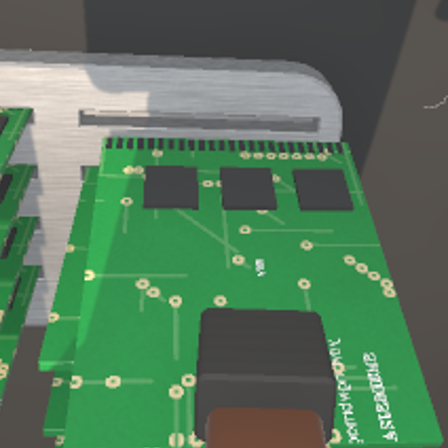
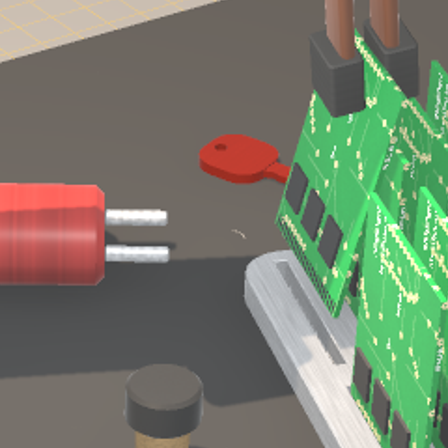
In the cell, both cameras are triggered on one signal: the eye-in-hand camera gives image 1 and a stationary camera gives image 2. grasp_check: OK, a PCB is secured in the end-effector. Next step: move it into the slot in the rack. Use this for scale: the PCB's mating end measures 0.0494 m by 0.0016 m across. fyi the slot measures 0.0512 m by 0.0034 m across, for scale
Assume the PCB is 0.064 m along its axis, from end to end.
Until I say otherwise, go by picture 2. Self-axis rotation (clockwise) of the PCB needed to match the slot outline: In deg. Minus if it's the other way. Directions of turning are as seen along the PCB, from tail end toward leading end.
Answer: 0
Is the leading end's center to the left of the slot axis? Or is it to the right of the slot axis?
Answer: left
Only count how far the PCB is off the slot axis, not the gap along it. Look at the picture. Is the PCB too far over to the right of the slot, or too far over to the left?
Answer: left
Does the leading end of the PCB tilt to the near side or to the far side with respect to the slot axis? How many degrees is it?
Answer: 5° to the near side
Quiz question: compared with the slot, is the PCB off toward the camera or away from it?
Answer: Away from it
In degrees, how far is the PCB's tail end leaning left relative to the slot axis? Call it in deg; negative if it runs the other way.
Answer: -11
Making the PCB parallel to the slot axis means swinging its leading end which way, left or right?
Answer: right
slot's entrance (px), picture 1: [201, 122]
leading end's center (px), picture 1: [227, 142]
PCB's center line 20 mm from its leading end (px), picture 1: [234, 210]
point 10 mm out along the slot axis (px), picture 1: [203, 142]
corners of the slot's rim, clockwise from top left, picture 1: [79, 110], [319, 118], [317, 133], [80, 125]
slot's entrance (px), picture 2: [309, 310]
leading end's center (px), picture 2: [305, 269]
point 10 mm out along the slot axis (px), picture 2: [312, 279]
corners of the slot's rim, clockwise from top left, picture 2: [274, 261], [286, 259], [346, 362], [334, 364]
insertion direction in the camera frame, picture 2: [-0.06, 0.78, 0.62]
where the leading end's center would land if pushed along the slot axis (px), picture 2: [303, 300]
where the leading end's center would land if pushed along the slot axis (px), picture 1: [224, 121]
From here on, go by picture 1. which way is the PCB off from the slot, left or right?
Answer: right
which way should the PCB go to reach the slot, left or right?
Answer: left
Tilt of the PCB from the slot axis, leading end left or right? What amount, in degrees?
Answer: 1° right
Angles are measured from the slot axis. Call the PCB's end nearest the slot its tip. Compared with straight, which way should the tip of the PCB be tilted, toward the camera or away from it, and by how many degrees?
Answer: Away from the camera, 12°
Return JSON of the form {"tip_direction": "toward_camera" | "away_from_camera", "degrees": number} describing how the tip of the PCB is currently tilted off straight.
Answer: {"tip_direction": "toward_camera", "degrees": 12}
